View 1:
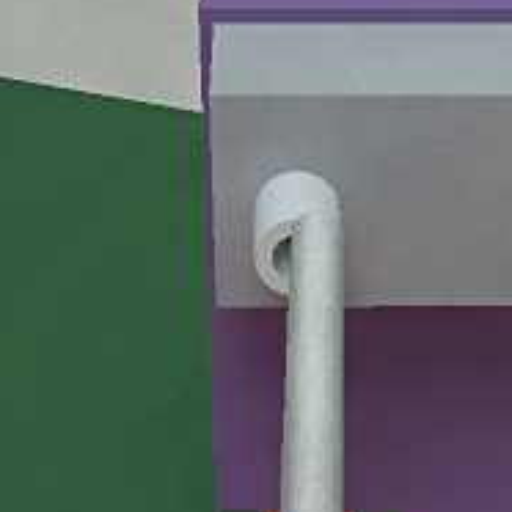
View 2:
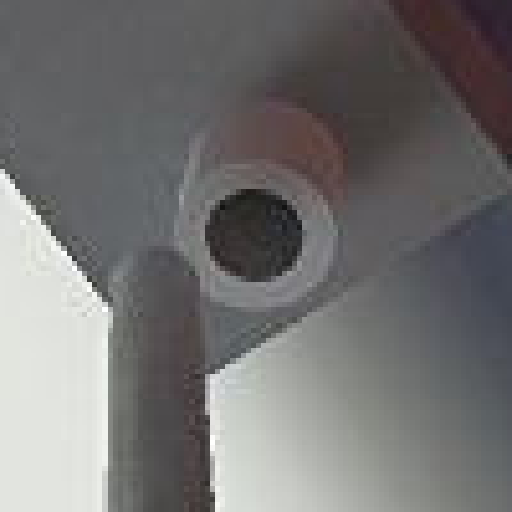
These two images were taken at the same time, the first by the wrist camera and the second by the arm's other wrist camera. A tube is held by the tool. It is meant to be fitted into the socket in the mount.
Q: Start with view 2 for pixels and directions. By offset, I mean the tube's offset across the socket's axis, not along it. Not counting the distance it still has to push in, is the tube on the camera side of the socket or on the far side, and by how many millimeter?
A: On the far side, 3.6 mm.
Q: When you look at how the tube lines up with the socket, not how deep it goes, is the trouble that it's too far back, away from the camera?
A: Yes
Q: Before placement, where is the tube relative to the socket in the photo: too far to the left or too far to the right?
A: It's too far to the left.
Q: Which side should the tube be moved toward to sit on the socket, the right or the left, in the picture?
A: right
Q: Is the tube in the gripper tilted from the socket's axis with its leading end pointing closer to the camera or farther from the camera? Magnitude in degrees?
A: farther, 3 deg
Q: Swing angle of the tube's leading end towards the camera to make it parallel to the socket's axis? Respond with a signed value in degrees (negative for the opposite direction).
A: 3
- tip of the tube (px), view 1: (317, 231)
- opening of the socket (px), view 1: (298, 258)
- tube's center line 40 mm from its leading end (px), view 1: (312, 444)
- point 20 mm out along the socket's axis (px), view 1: (302, 340)
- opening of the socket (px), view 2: (254, 235)
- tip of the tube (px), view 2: (154, 288)
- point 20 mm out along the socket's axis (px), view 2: (234, 351)
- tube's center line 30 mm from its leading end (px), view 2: (159, 471)
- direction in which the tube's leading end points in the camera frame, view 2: [0.01, -0.26, 0.97]
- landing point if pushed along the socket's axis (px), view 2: (161, 261)
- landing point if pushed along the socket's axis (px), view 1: (316, 212)
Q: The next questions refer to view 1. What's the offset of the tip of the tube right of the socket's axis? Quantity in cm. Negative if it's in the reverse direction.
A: 0.26
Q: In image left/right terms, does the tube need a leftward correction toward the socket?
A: Yes
